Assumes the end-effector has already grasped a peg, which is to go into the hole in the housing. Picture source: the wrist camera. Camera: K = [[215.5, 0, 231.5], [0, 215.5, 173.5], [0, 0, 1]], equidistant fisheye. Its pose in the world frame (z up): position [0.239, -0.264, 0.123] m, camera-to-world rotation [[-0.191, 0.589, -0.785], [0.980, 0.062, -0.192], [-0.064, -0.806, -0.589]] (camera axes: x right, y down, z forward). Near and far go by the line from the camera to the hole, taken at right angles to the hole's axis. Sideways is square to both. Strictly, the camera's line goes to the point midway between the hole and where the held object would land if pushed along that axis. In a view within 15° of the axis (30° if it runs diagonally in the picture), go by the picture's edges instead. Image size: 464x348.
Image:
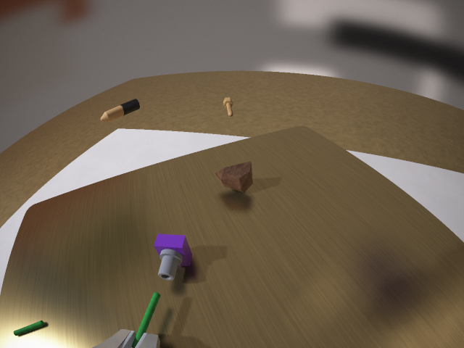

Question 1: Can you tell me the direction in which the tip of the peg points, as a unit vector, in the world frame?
[-1.00, 0.01, 0.00]
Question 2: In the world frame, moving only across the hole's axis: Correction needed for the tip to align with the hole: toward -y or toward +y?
+y
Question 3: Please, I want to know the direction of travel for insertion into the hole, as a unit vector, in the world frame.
[-0.99, -0.14, 0.00]
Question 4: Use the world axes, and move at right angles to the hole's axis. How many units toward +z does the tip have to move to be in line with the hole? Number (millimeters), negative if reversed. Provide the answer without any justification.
-0.6
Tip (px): (157, 293)
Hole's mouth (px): (166, 277)
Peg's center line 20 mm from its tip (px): (144, 324)
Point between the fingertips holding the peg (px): (140, 334)
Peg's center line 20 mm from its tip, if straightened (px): (149, 326)
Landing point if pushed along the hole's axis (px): (162, 276)
